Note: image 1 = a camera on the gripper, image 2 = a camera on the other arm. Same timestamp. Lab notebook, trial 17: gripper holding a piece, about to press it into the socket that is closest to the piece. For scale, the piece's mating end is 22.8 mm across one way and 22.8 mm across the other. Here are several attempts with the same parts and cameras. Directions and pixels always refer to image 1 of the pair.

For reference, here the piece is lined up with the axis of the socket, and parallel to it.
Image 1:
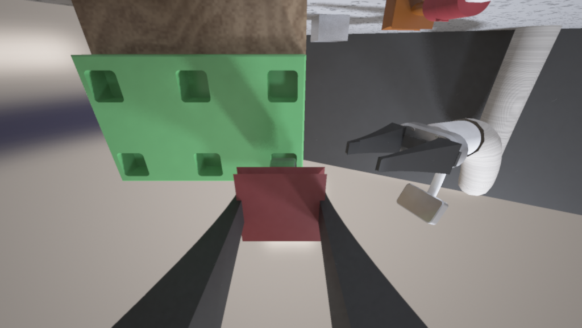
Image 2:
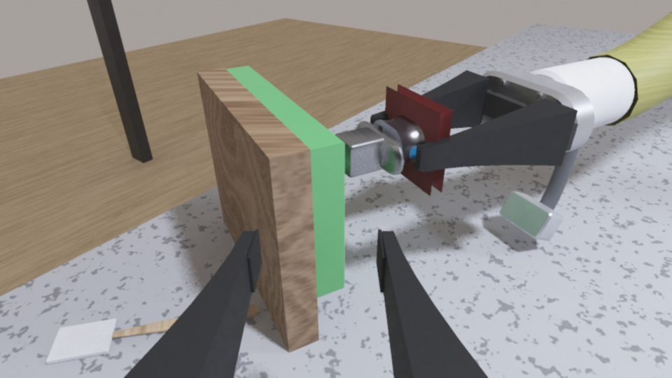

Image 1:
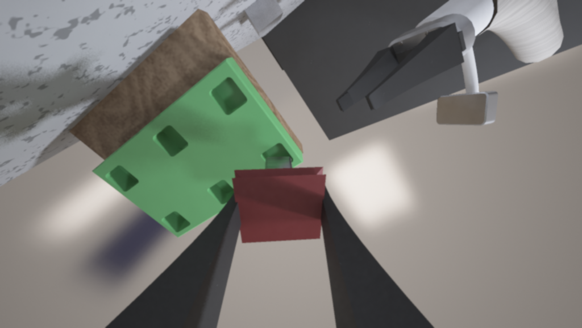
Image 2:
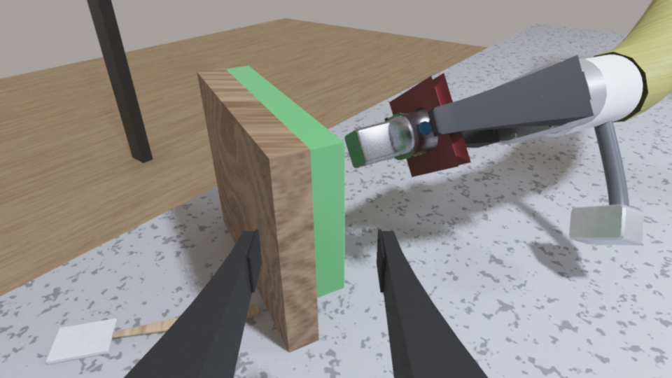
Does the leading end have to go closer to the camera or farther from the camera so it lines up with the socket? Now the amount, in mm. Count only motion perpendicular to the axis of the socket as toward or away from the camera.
Closer, 1.5 mm
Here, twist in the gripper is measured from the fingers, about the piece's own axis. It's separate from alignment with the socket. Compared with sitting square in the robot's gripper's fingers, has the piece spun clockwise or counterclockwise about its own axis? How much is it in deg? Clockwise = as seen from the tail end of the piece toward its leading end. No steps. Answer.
0°

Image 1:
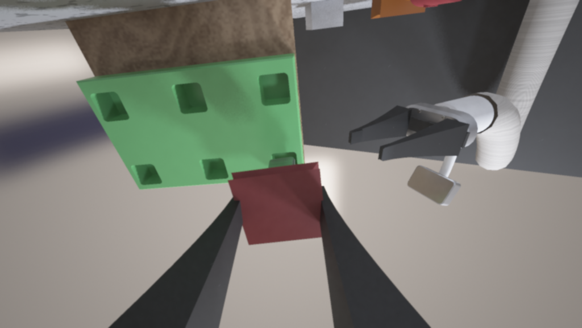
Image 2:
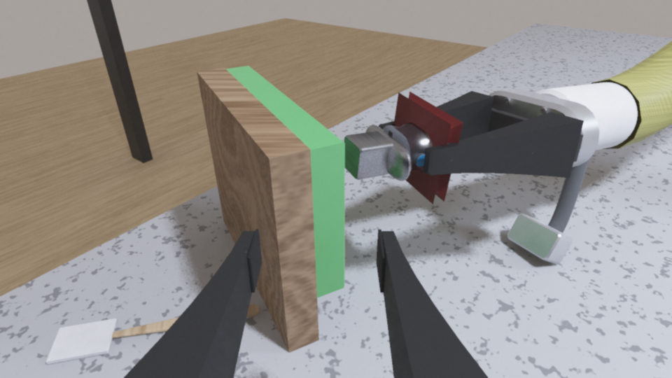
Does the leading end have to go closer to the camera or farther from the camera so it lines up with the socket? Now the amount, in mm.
Farther, 2.8 mm
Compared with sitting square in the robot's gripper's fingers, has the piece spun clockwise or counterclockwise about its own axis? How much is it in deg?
Counterclockwise, 8°
